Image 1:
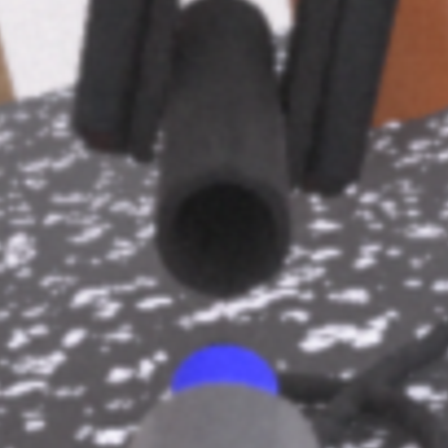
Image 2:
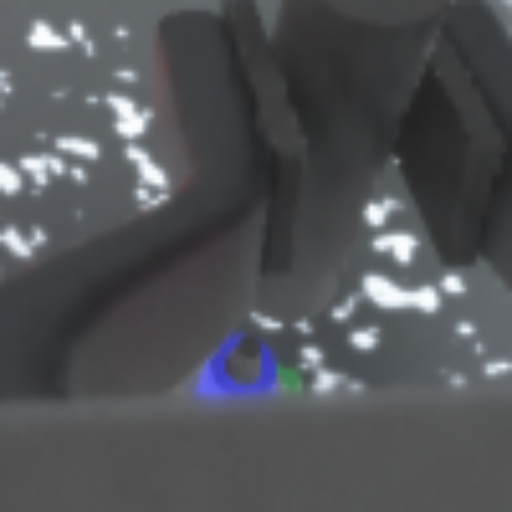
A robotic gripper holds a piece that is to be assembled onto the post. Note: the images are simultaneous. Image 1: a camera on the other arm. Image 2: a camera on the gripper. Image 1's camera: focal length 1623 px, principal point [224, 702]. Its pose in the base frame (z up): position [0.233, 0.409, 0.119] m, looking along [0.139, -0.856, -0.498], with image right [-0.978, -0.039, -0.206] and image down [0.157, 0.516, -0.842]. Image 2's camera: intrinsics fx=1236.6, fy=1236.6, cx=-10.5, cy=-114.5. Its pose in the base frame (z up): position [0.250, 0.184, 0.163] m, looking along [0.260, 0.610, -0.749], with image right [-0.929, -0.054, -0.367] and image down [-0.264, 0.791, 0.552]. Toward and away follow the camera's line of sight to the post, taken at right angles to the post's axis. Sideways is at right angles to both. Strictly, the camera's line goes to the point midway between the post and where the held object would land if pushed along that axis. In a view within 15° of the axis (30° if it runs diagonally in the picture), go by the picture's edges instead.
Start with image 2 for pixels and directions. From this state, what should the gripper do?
It's lined up and straight, so slide it straight on.
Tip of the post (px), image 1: [224, 353]
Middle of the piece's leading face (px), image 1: [223, 235]
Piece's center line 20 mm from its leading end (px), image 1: [221, 139]
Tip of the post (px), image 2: [250, 347]
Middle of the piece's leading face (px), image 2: [277, 268]
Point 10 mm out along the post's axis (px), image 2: [264, 306]
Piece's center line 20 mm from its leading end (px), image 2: [314, 153]
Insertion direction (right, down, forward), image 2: [0.01, 0.67, 0.74]
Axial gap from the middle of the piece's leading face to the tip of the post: 18.4 mm
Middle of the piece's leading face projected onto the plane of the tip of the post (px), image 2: [249, 347]
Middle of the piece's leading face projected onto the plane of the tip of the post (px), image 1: [223, 353]
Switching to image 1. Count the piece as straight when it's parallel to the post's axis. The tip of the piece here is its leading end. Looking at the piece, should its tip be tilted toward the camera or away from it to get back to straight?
away
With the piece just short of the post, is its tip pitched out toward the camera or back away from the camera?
Out toward the camera
